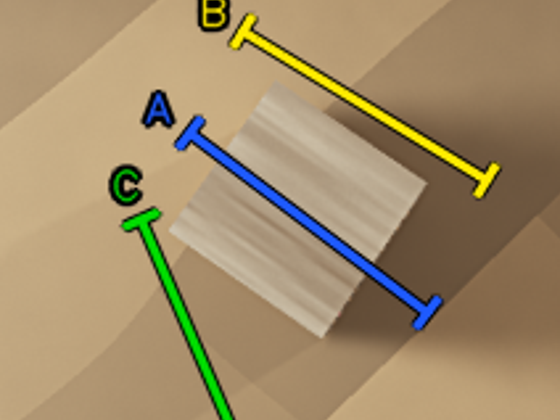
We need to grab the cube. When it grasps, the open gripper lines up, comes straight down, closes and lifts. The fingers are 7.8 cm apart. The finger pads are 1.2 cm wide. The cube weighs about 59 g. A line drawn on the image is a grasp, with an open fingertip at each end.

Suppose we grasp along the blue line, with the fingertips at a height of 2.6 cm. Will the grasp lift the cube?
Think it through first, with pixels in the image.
Open fingertips: [189, 133] and [427, 312]
Way in: clear.
The fingers overlap it by 2.0 cm from their tips.
Width at the pads: 4.6 cm
Once gripped, the pads press on it head-on.
Weight: about 59 g
Center of mass: [300, 214], 0.1 cm horizontally from the middle of where it's gripped
The pads can hold that.
Answer: Yes.
